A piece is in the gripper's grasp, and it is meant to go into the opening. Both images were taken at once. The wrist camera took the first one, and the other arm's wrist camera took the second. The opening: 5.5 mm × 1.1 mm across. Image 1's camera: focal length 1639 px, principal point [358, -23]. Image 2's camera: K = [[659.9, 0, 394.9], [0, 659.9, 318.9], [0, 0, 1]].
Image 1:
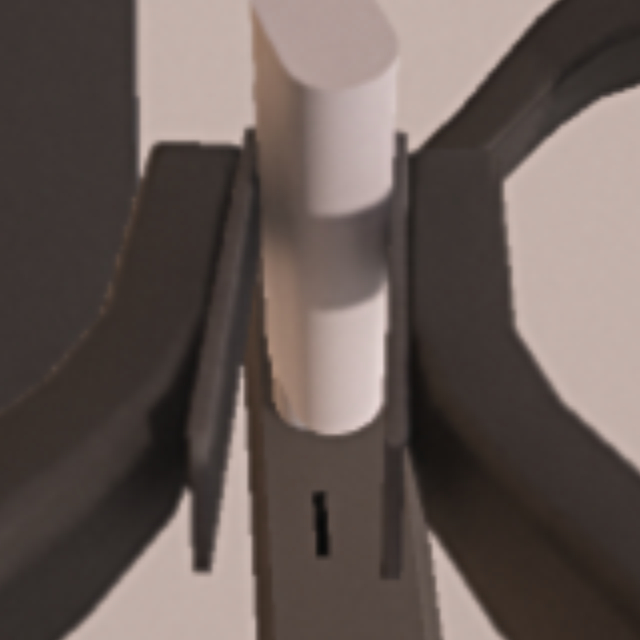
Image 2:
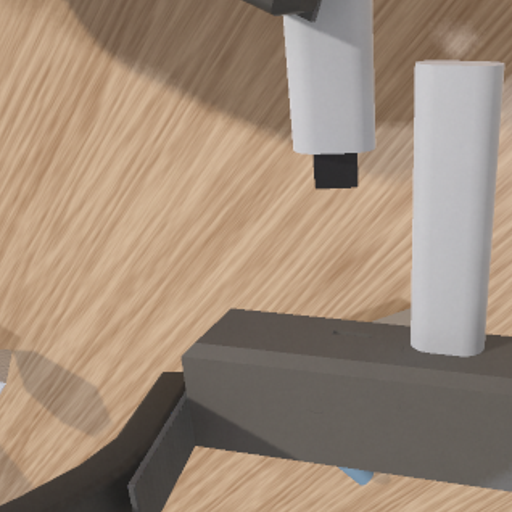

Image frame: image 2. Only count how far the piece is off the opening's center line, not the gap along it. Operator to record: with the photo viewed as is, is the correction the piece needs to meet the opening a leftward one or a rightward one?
Rightward
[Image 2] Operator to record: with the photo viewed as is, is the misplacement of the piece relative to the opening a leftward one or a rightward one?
Leftward
